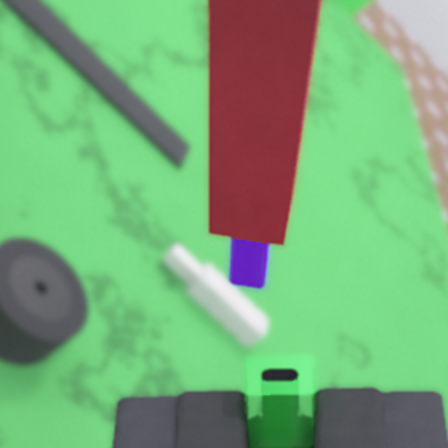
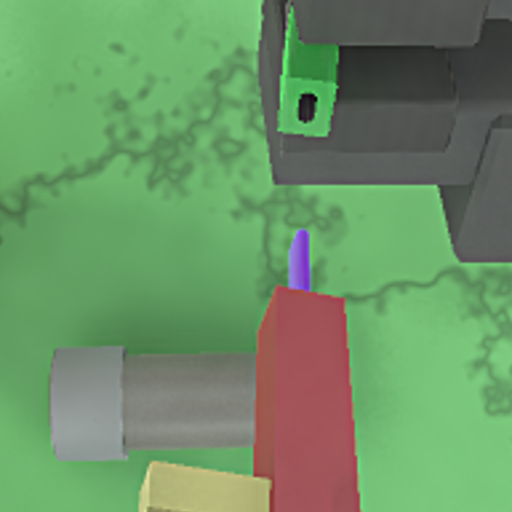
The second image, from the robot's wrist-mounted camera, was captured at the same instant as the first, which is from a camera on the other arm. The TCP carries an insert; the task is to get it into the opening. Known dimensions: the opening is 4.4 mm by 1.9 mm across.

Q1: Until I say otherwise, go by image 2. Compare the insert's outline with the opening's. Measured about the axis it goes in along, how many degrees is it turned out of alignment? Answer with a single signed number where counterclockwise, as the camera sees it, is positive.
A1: -9 degrees

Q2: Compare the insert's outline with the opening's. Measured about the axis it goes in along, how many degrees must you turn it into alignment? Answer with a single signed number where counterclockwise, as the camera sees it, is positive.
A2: +9 degrees

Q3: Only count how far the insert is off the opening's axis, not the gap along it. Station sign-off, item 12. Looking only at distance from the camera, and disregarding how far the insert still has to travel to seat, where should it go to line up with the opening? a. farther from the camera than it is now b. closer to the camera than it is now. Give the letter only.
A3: b

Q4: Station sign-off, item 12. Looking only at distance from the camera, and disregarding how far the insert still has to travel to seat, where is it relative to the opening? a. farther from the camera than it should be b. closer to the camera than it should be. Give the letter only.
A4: a

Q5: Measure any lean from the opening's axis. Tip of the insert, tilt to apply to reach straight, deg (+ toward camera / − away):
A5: 5°

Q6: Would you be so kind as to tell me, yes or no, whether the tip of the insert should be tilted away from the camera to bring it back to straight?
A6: No

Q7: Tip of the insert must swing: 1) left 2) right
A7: 2

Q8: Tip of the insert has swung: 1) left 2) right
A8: 1

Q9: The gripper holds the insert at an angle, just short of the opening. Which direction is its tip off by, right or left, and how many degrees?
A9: Left, 3 degrees
